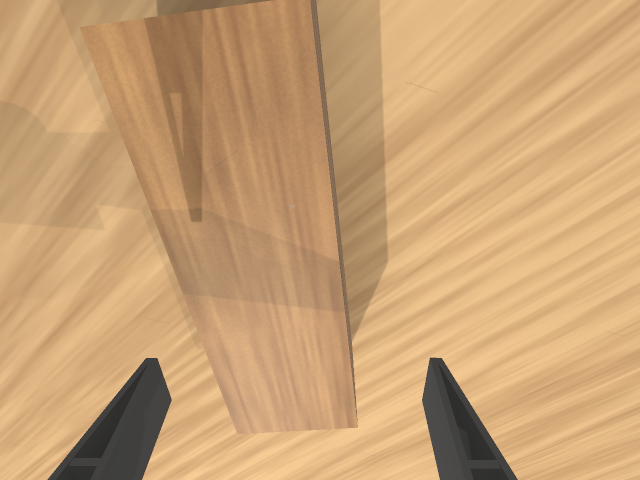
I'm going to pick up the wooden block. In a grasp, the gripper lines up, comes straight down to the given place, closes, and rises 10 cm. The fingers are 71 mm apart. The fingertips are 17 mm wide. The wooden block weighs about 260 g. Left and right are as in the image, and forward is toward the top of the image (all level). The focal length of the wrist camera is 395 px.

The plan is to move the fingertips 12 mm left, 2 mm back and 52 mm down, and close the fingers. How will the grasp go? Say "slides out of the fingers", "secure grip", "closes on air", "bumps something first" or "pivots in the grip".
secure grip

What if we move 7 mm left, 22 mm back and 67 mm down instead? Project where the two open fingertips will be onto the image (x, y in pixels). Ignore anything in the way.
[211, 287] and [369, 287]

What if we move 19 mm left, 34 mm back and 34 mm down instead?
[164, 363] and [345, 363]
